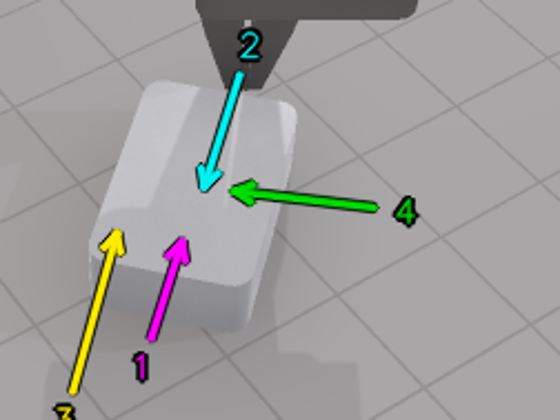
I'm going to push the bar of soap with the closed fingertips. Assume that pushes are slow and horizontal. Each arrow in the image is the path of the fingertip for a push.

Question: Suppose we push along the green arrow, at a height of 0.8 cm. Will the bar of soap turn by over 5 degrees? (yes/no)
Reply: yes
